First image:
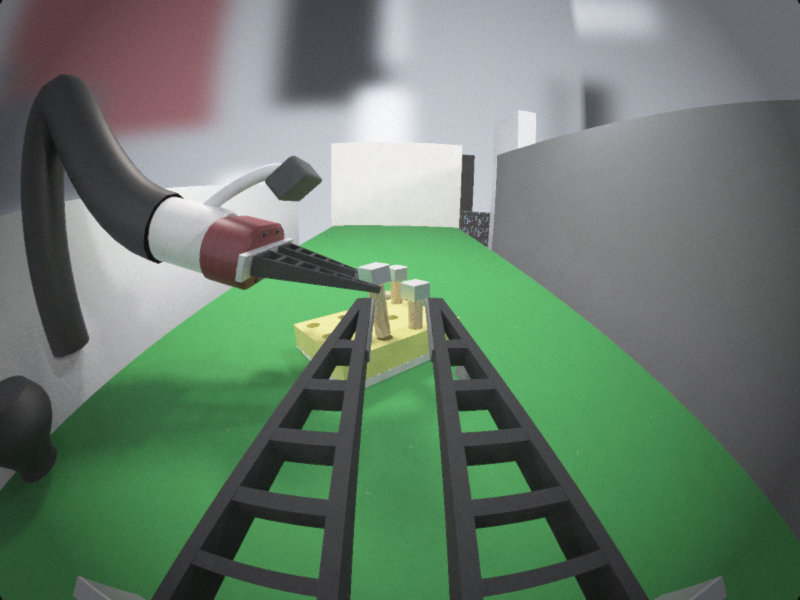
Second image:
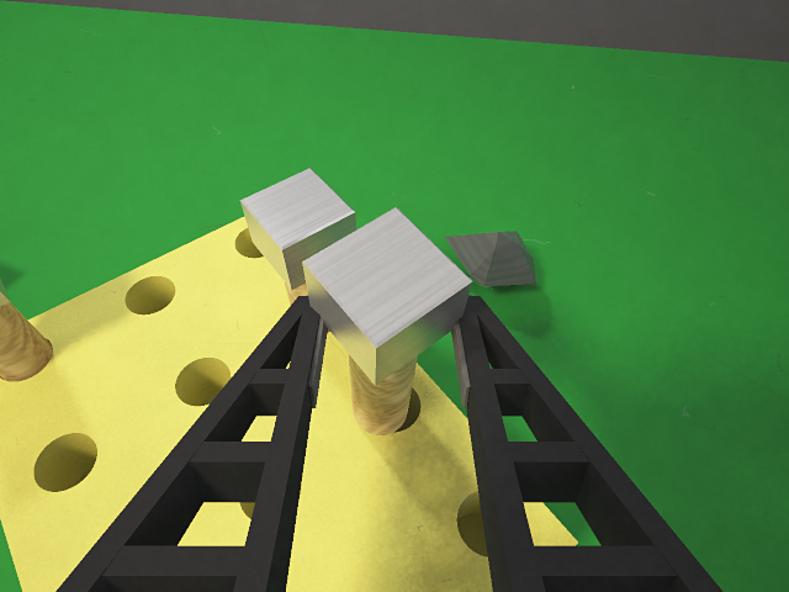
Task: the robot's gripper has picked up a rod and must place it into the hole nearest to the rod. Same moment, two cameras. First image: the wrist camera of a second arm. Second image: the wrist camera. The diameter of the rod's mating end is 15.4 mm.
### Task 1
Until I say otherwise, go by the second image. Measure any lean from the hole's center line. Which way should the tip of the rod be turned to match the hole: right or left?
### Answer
Right

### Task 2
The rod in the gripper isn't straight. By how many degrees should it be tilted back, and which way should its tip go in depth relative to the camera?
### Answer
5°, tip toward the camera

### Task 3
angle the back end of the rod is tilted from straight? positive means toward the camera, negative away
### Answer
+5°

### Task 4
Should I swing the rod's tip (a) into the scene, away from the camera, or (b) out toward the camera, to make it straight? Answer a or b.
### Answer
b

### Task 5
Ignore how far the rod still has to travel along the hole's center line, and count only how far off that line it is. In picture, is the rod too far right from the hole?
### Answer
No

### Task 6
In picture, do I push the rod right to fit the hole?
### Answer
Yes

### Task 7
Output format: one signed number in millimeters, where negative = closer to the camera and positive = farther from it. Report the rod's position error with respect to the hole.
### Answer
-1.7
